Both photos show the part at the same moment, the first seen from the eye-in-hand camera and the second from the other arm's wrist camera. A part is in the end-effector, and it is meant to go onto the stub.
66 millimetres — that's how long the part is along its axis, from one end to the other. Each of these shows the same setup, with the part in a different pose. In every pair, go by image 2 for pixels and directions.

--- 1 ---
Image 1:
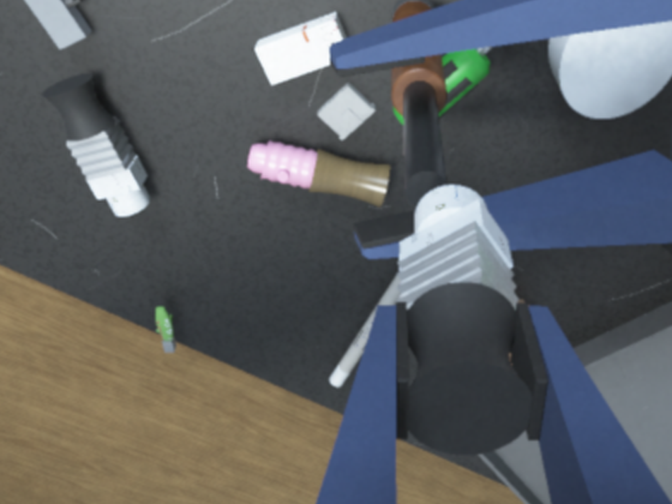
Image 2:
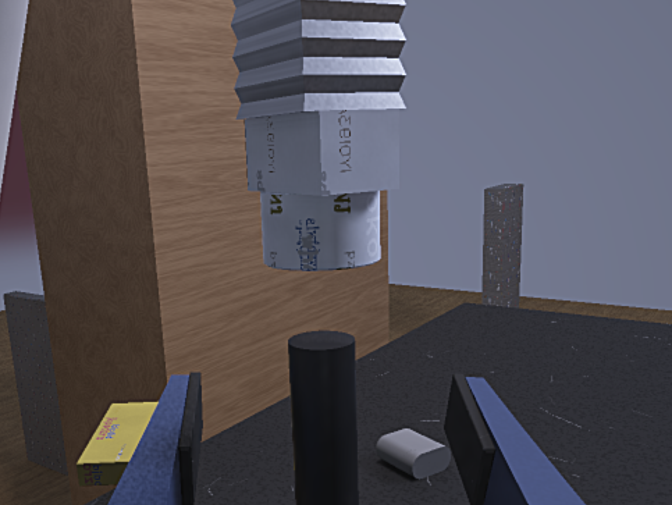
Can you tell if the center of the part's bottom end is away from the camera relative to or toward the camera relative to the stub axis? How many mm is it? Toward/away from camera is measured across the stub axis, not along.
Toward, 5.8 mm
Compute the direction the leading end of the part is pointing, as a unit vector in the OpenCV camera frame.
[0.05, 0.97, 0.23]

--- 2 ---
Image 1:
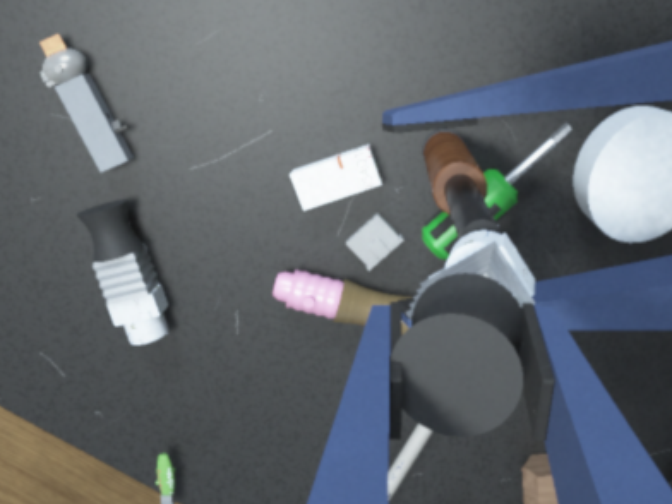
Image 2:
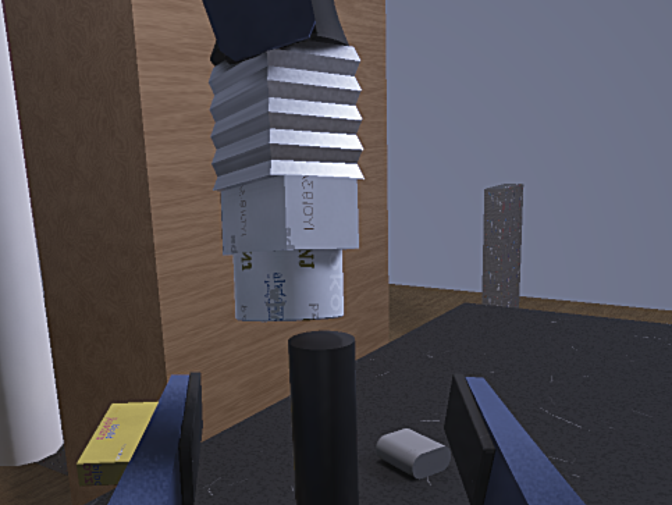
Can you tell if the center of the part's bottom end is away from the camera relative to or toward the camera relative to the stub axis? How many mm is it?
Toward, 0.3 mm
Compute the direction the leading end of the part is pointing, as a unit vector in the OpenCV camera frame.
[0.04, 1.00, 0.06]
